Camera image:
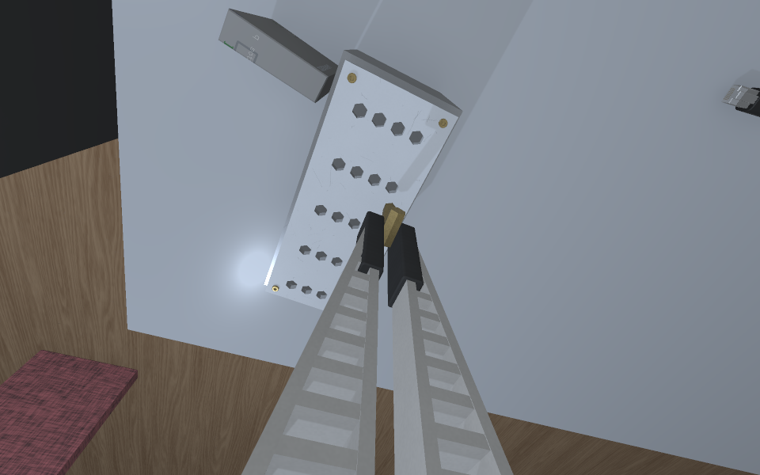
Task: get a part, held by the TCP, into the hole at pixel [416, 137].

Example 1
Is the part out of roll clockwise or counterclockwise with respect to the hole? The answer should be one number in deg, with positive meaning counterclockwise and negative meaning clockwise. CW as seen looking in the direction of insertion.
2
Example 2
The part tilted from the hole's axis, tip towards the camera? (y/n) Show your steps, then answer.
Tip at [389, 208]
30 mm back along its center line: [387, 230]
If it were straight, that would be at [390, 236]
The difference has a component of 6.1 px towards the camera
At about 1.94 px/mm, that's 6.1 / 1.94 = 3.1 mm
Its back end leans asin(3.1 / 30) = 6° that way, so its tip points away from the camera
Answer: No
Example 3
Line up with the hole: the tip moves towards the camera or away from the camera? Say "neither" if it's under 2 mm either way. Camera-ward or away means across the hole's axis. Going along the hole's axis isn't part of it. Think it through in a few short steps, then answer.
Tip at [389, 208], hole at [416, 137]
Gap along the axis ≈ 8.2 mm
Pushed straight in, it lands at [389, 202]
Its miss has a component of 59.6 px away from the camera
Scale that way ≈ 1.83 px/mm
Offset = 59.6 / 1.83 = 32.6 mm
Answer: Towards
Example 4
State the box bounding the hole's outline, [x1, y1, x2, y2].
[409, 130, 423, 144]
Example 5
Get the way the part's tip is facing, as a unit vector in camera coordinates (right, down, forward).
[0.05, -0.42, 0.91]
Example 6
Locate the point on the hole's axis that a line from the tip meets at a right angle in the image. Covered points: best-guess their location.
[417, 141]
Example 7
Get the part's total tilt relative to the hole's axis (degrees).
6
